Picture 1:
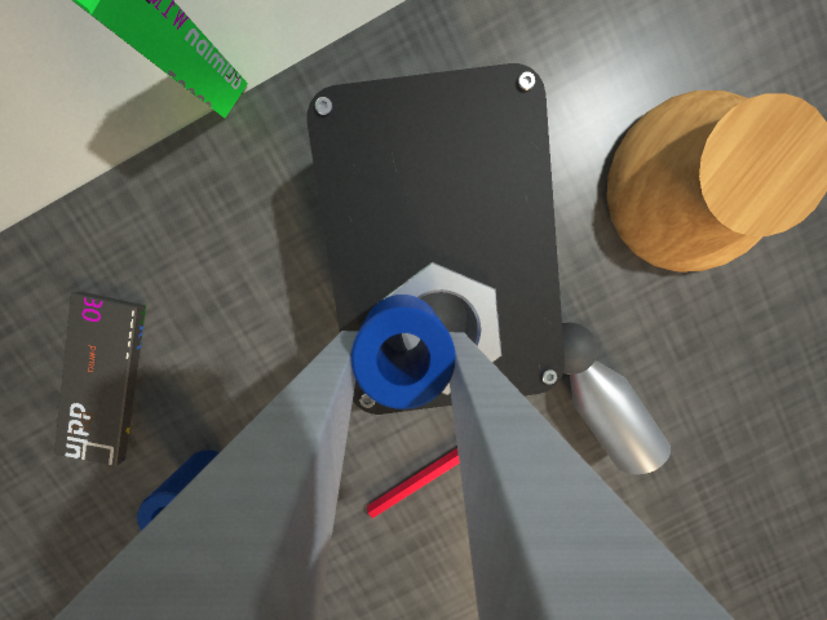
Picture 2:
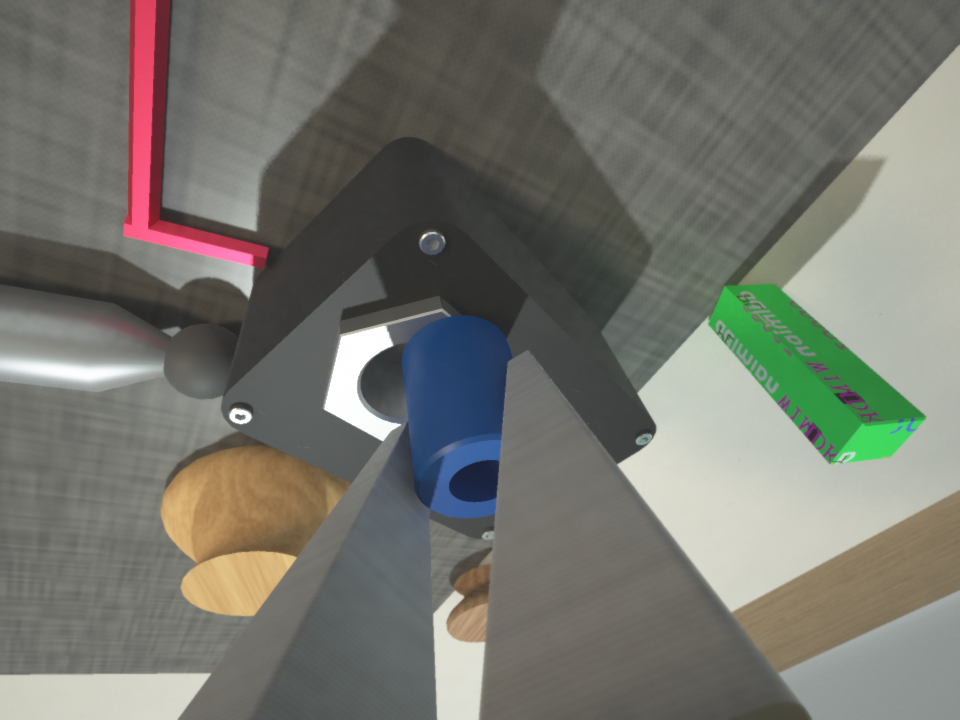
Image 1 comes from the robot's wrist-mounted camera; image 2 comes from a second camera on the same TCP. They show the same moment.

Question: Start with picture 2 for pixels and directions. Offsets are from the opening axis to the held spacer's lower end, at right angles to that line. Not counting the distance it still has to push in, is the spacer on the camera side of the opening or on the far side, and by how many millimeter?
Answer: On the camera side, 5.6 mm.

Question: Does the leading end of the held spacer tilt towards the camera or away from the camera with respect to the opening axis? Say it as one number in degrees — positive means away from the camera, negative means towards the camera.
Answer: -1
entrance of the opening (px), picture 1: [440, 330]
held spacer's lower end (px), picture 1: [402, 332]
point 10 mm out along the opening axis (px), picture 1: [443, 337]
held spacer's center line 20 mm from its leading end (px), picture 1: [403, 348]
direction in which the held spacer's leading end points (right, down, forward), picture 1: [-0.04, -0.13, 0.99]
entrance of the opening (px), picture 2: [414, 385]
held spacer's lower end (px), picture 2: [456, 358]
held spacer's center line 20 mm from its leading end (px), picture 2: [472, 432]
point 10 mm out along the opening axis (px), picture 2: [419, 419]
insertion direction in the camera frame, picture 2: [-0.19, -0.64, 0.74]
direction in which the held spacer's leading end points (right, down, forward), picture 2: [-0.18, -0.66, 0.73]
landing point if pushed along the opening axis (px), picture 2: [456, 358]
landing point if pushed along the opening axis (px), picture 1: [402, 332]
